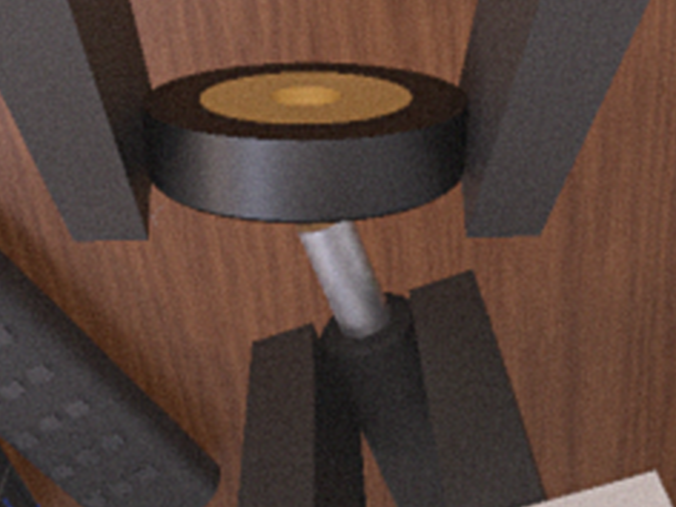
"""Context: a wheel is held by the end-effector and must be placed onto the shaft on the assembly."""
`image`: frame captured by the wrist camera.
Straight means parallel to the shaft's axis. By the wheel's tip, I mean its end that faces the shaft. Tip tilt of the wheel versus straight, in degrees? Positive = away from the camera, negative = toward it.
-3°
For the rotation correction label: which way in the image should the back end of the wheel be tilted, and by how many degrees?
Left, 21°
